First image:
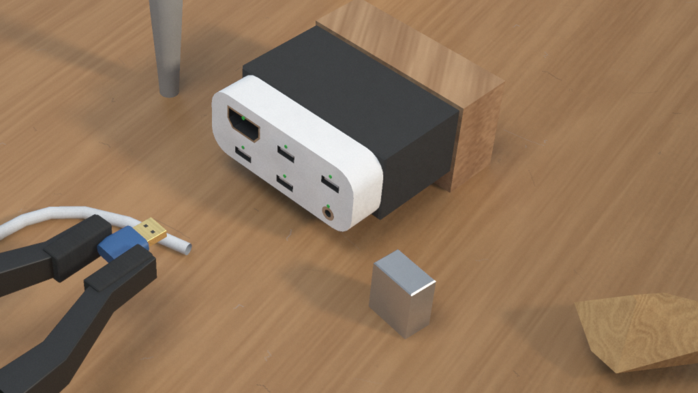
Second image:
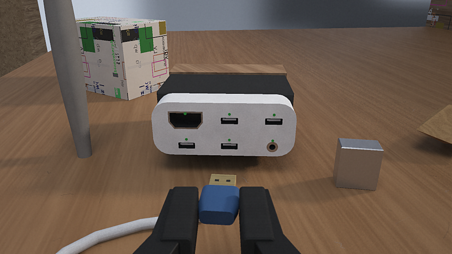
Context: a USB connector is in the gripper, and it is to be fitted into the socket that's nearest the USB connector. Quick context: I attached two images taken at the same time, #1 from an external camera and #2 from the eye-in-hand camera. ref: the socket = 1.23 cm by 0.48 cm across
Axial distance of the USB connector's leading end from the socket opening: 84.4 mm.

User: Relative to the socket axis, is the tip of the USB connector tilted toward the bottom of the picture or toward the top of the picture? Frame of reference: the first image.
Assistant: down

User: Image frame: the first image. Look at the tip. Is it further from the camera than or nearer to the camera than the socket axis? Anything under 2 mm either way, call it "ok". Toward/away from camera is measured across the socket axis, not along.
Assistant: nearer

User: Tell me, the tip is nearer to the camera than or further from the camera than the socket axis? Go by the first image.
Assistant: nearer

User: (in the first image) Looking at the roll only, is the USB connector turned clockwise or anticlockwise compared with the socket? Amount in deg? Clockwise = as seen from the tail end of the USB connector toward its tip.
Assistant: 0 degrees

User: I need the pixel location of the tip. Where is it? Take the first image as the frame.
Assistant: (159, 226)

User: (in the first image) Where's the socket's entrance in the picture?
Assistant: (285, 154)

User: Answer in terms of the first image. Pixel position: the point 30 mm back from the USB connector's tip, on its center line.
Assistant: (107, 256)

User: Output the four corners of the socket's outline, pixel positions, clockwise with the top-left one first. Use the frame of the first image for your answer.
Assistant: (277, 145), (294, 156), (294, 163), (277, 152)

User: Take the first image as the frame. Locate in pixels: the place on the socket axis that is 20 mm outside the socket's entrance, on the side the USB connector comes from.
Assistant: (257, 171)

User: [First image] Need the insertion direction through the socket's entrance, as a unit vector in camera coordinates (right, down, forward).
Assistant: [0.68, -0.46, 0.58]

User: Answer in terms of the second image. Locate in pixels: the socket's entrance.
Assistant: (229, 121)

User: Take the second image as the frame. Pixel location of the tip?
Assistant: (223, 178)

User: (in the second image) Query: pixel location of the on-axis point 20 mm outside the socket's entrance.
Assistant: (228, 132)

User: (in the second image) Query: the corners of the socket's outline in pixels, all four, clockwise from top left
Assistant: (220, 117), (238, 118), (238, 124), (220, 124)

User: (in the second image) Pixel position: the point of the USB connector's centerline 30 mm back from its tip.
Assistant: (216, 217)

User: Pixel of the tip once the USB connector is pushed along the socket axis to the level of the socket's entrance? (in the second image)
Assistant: (229, 116)

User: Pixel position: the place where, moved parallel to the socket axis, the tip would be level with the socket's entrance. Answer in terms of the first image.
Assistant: (285, 148)

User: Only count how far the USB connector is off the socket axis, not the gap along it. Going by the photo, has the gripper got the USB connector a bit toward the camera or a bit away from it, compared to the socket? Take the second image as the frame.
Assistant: A bit toward the camera, 3.7 mm.

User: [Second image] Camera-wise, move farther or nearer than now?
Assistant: Farther
